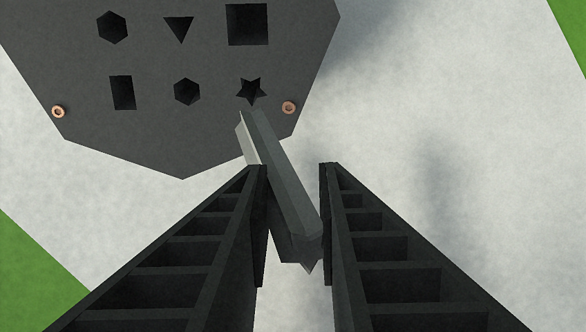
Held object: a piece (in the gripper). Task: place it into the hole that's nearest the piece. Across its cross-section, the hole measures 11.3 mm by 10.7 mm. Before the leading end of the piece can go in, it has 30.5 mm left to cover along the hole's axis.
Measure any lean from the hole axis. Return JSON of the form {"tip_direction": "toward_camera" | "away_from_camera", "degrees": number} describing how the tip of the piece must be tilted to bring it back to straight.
{"tip_direction": "toward_camera", "degrees": 4.7}
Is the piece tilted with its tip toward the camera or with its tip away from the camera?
It's tilted 4.7° with its tip away from the camera.
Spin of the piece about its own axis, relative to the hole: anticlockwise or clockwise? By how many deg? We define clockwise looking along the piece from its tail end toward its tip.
0.9 deg anticlockwise
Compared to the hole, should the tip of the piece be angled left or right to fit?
Right.
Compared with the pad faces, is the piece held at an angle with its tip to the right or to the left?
Left
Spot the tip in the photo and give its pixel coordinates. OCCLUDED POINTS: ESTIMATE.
(250,121)
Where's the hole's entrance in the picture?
(251,90)
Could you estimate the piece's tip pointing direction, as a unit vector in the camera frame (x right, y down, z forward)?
[-0.22, -0.40, 0.89]
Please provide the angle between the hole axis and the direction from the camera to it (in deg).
17.7
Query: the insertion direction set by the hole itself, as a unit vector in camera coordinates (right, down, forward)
[0.01, -0.42, 0.91]
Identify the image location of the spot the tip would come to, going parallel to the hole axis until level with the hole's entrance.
(258,90)
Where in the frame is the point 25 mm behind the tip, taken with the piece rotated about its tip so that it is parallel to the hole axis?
(242,155)
